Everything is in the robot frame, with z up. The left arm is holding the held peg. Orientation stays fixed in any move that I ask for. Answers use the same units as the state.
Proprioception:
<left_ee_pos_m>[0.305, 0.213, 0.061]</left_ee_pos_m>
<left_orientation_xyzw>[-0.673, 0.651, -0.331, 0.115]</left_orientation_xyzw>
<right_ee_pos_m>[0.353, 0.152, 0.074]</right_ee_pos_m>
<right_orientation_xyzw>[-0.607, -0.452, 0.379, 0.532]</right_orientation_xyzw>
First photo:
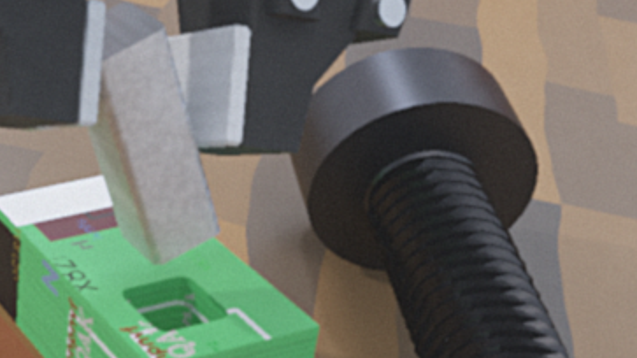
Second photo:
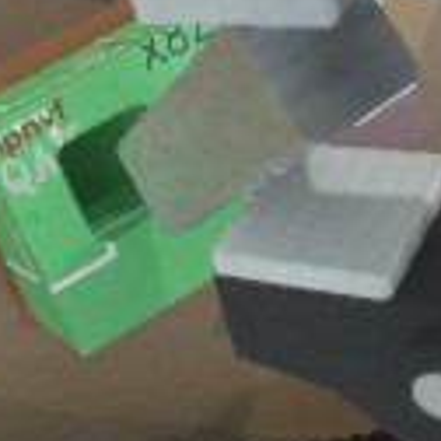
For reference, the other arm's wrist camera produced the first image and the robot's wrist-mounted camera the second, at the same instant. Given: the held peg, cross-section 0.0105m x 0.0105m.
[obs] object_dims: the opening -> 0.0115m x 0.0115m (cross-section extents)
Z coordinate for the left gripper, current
0.061
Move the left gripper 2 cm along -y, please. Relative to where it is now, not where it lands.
[0.000, -0.020, 0.000]
